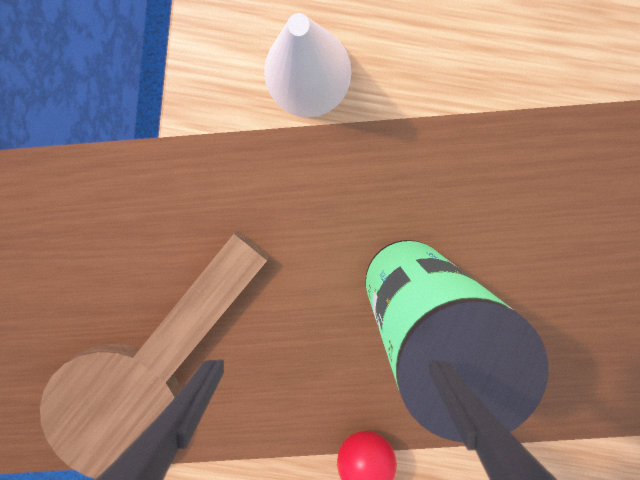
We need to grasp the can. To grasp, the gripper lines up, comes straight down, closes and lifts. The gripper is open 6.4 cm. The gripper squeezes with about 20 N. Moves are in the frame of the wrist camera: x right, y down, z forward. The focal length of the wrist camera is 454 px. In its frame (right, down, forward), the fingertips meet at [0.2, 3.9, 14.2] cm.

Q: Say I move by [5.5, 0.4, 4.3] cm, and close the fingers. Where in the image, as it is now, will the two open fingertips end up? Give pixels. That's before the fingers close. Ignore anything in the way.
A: [380, 345] and [538, 346]

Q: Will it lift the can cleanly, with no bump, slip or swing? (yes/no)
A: yes

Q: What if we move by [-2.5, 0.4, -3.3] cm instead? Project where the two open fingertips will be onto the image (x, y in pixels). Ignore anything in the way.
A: [93, 419] and [359, 420]
